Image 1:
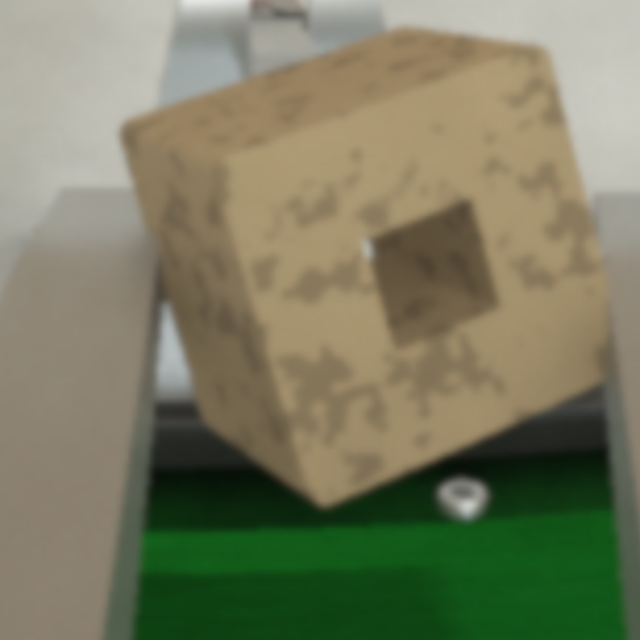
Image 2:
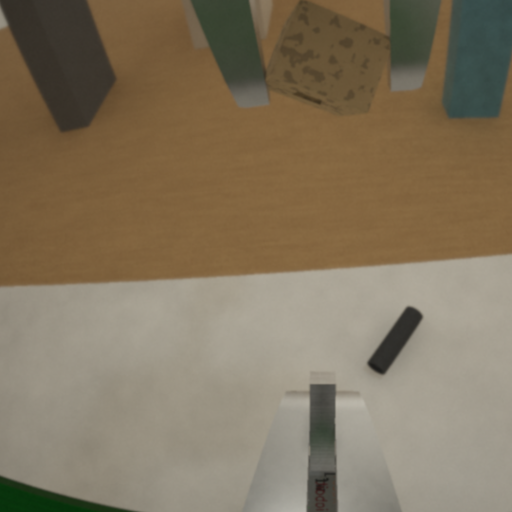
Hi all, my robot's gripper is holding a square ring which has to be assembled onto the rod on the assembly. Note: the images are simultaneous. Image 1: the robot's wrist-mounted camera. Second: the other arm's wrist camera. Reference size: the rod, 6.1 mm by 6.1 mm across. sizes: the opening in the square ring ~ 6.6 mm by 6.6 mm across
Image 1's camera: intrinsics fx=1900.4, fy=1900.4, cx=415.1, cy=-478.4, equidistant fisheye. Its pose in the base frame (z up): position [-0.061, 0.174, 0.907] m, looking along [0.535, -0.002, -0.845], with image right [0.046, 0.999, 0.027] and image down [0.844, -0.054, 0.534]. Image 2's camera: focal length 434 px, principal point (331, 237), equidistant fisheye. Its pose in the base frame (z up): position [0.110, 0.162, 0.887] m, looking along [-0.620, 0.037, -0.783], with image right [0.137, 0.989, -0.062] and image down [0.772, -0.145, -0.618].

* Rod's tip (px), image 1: (288, 84)
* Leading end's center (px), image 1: (310, 225)
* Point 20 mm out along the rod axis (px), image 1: (306, 118)
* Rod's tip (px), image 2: (322, 377)
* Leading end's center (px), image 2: (309, 98)
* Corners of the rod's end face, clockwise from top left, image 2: (310, 371), (335, 371), (336, 384), (309, 383)
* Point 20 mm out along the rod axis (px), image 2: (323, 297)
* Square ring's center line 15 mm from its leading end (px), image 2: (333, 34)
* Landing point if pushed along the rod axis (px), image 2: (308, 376)
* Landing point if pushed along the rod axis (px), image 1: (252, 82)

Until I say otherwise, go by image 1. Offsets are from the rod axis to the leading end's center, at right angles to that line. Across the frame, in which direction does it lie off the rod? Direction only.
left

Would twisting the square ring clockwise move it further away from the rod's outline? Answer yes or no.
No

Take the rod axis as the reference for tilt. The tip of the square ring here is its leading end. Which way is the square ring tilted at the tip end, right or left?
Left

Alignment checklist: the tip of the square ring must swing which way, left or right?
right

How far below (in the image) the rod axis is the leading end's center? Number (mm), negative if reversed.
-0.3

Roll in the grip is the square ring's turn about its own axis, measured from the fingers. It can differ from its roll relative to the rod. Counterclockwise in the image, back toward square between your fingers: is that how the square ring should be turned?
No

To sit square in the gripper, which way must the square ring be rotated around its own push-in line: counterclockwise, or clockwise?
It must be rotated clockwise, by 16 degrees.

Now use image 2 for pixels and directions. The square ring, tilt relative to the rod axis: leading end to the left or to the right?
Left

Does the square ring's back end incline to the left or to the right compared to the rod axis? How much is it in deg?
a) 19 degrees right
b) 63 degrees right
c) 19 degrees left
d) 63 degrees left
a
